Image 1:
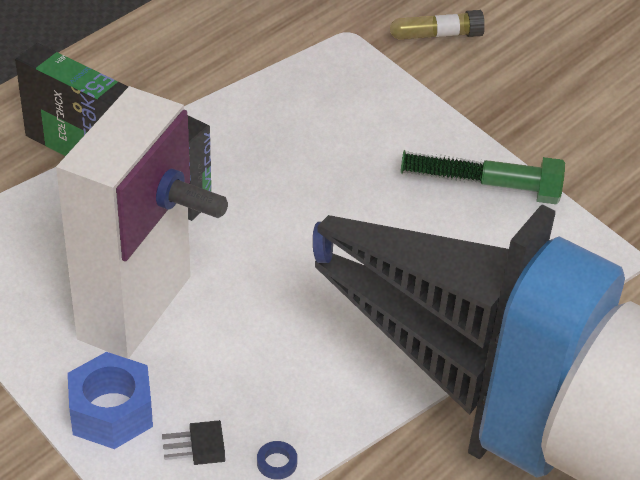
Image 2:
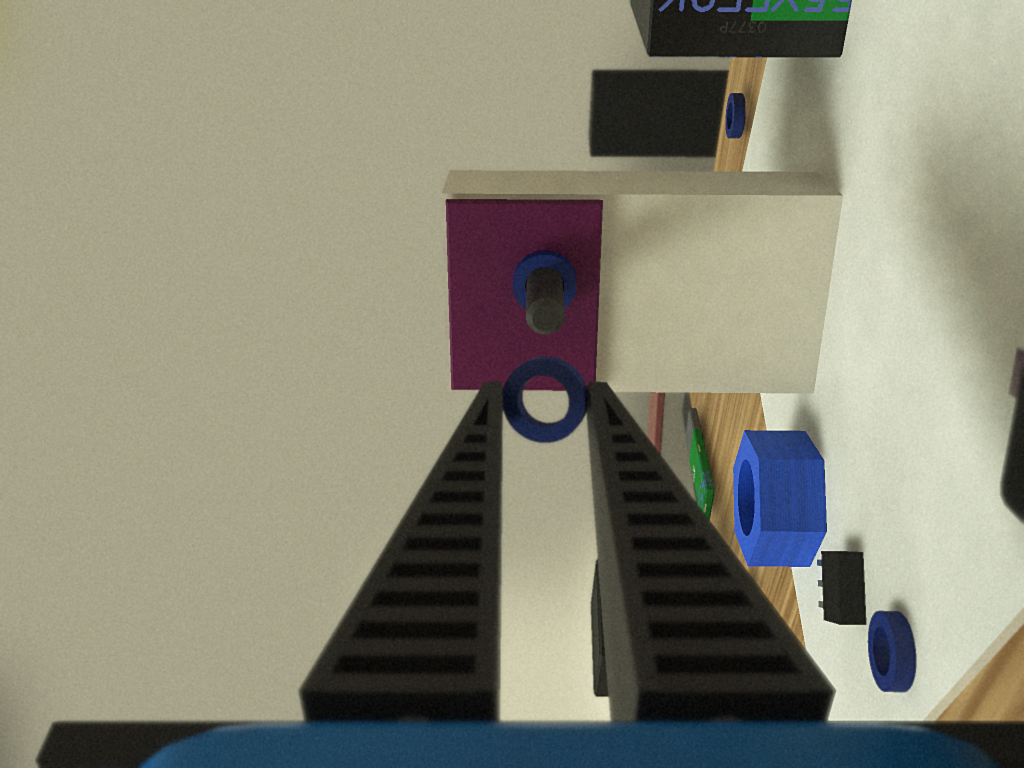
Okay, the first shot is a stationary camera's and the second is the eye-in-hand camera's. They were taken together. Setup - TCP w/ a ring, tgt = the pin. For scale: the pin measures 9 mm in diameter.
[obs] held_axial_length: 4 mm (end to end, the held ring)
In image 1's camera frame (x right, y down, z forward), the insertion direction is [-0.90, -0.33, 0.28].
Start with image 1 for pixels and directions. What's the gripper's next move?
Swing the ring's rear end 20° down in the image, pivoting on its leading end. Then guide it straight on.
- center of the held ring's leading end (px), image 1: (317, 242)
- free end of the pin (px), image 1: (224, 208)
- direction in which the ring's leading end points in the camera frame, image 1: [-0.97, 0.02, 0.26]
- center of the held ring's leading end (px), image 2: (547, 397)
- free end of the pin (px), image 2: (545, 318)
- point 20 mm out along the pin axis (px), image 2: (546, 354)
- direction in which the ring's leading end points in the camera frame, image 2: [0.25, -0.17, 0.95]
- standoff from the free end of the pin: 40.7 mm
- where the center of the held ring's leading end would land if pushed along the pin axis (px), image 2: (545, 318)
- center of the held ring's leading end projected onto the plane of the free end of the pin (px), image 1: (224, 208)
